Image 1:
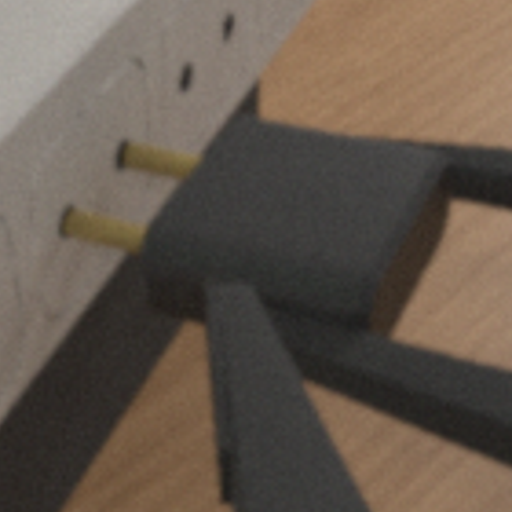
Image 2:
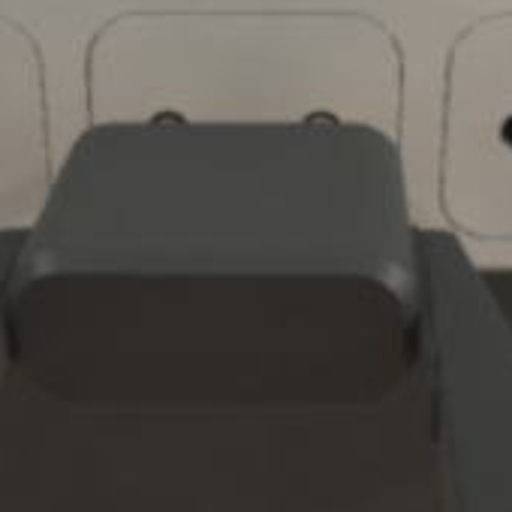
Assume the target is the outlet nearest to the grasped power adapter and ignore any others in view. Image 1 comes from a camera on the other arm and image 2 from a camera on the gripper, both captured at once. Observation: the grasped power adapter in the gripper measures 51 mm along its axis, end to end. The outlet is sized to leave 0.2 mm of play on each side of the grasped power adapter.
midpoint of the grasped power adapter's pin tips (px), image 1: [99, 187]
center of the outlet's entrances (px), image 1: [96, 187]
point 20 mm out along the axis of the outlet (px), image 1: [212, 215]
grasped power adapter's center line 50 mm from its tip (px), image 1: [405, 256]
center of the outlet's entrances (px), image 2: [244, 131]
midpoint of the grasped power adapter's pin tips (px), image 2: [243, 131]
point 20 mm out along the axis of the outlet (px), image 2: [240, 204]
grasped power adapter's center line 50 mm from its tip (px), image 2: [209, 333]
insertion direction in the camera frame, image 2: [-0.04, -0.41, 0.91]
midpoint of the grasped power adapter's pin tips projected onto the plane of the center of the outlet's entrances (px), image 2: [243, 130]
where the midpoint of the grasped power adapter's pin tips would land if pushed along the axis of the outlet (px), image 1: [95, 186]

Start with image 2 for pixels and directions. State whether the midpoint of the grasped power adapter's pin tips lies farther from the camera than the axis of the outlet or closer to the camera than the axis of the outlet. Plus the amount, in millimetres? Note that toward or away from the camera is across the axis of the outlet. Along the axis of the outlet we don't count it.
0 mm

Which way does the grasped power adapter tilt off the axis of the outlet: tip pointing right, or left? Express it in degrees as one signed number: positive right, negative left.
2

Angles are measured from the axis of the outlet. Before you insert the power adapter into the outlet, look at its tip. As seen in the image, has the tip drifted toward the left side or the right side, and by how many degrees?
The right side, 2 degrees

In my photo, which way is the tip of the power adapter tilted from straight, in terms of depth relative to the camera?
Away from the camera
